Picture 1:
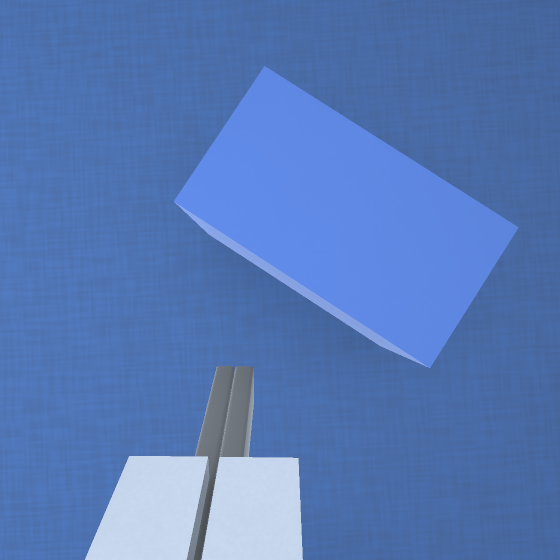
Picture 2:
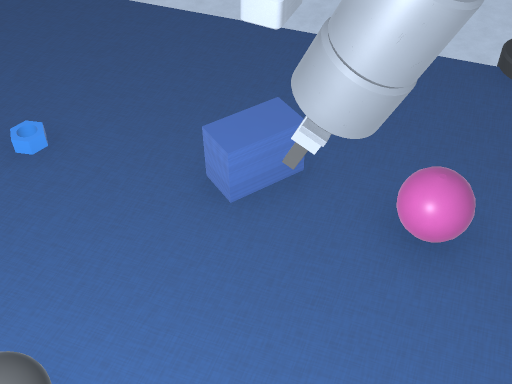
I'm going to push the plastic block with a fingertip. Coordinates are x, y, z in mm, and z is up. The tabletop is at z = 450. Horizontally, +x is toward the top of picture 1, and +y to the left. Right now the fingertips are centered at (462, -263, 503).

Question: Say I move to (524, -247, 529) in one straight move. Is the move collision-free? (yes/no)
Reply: yes

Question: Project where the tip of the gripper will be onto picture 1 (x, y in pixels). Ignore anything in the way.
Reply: (155, 135)

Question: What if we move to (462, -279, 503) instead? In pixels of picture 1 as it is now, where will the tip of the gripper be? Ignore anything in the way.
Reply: (291, 384)

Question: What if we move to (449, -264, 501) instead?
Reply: (238, 428)

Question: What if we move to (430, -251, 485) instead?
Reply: (202, 475)
